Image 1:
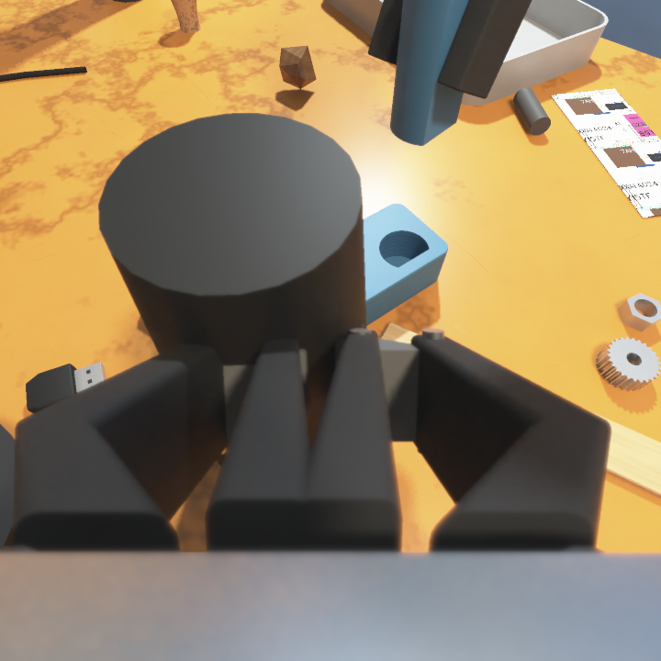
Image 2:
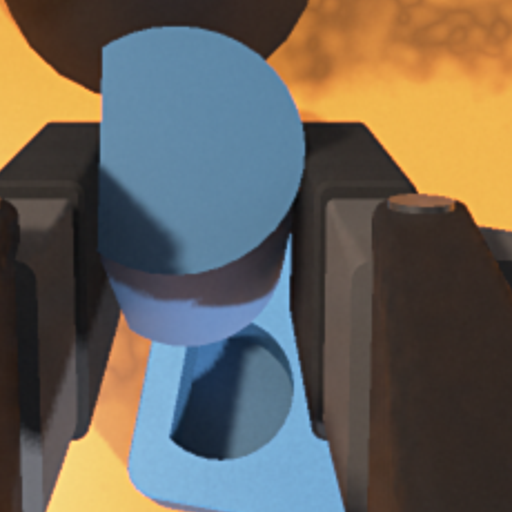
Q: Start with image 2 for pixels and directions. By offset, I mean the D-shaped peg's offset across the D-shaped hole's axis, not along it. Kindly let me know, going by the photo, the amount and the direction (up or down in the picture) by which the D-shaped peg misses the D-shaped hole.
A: Up, 6 mm

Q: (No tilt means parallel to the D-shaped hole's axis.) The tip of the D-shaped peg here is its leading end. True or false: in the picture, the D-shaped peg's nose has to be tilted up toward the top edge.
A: False

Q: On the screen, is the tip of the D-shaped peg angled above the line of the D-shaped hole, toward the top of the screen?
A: Yes

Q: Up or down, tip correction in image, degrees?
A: Down 2°

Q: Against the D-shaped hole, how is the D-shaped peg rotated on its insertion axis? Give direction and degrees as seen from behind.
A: Anticlockwise 10°

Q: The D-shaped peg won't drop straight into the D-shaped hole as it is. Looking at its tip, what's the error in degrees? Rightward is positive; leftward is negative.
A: -3°

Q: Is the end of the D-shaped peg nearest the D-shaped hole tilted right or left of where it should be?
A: left

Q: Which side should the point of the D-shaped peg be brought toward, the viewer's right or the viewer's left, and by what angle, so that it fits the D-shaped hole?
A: The viewer's right, 3°
